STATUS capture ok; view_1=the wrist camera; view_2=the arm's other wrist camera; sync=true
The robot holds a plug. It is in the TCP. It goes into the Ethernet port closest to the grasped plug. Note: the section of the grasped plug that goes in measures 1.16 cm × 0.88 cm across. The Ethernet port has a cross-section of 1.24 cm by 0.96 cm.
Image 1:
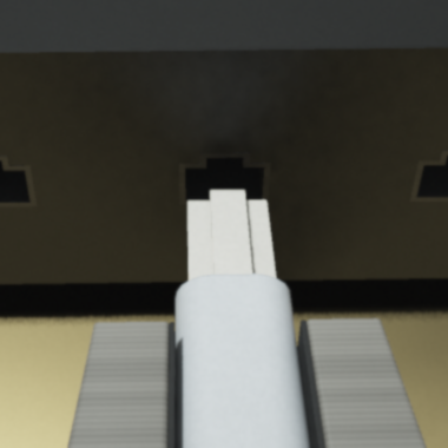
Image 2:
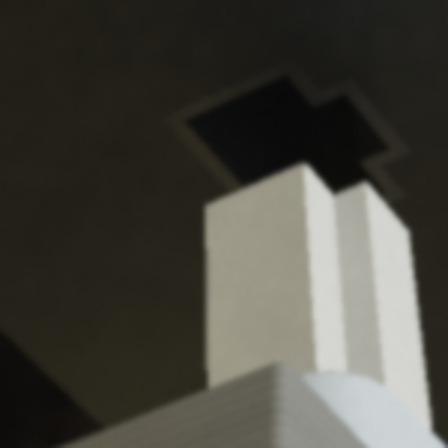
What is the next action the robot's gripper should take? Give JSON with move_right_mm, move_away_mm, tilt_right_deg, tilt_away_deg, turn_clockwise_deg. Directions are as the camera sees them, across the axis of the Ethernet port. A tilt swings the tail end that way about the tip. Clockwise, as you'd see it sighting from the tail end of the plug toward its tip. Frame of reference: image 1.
{"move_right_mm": 0.0, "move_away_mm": 1.0, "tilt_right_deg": 0, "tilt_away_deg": 0, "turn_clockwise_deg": 0}
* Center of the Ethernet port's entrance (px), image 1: [224, 184]
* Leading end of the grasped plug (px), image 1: [226, 214]
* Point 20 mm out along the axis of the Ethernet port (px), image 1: [231, 294]
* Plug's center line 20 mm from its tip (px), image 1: [234, 336]
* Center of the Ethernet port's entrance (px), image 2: [285, 156]
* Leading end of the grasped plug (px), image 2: [305, 238]
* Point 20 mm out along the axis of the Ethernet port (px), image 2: [302, 435]
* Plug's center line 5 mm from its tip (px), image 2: [309, 307]
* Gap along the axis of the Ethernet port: 7.0 mm
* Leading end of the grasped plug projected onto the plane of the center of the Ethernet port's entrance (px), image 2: [299, 150]
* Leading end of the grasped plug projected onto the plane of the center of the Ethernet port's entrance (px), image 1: [224, 179]
